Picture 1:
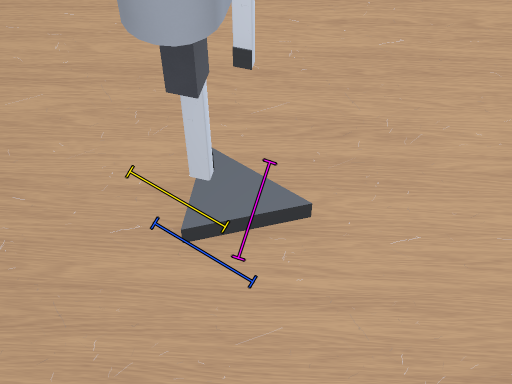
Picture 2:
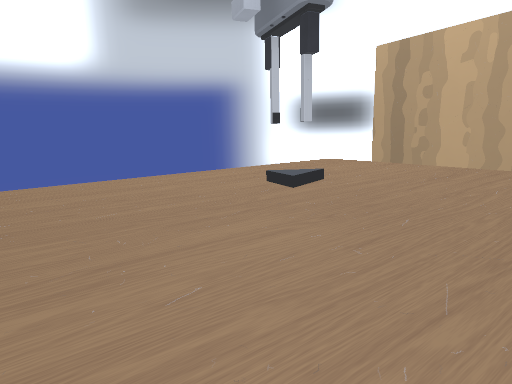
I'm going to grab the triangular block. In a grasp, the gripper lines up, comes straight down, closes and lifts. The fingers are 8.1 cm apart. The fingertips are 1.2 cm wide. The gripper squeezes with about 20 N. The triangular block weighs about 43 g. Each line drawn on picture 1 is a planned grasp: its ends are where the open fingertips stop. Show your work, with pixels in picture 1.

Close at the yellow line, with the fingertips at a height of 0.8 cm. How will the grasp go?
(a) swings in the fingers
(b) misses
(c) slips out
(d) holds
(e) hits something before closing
Open fingertips: (129, 171) and (225, 226)
Way in: a finger hits the triangular block at (225, 220).
Answer: e
